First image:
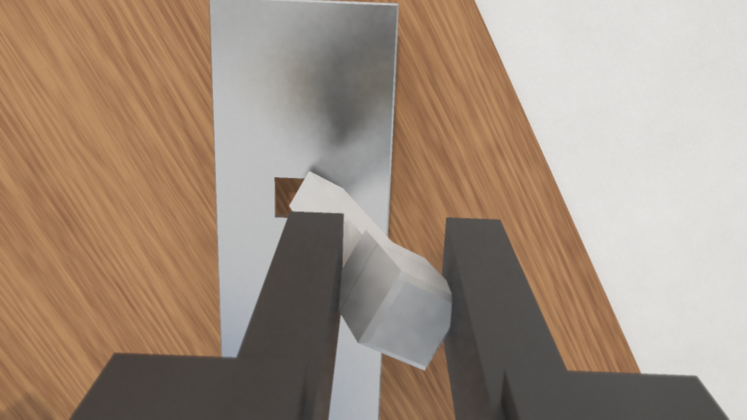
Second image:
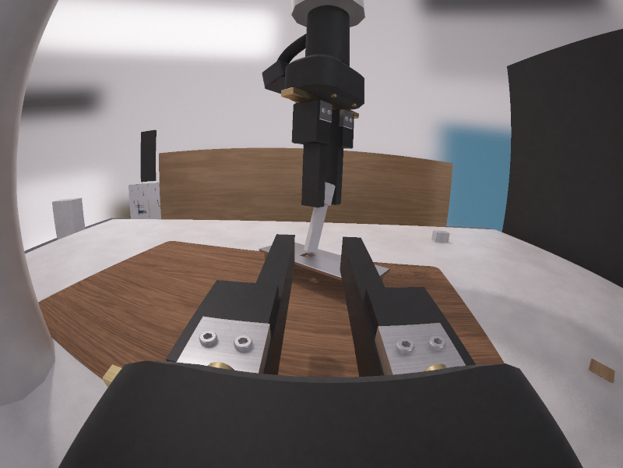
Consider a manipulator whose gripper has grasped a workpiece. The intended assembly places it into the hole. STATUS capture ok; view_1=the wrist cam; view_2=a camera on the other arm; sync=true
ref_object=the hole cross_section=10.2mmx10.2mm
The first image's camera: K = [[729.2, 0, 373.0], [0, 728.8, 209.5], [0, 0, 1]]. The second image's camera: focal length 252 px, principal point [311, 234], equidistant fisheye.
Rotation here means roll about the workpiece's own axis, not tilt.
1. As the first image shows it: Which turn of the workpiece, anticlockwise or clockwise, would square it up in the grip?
Anticlockwise
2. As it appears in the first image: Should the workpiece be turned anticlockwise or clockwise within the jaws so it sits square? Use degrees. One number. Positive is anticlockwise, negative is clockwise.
30
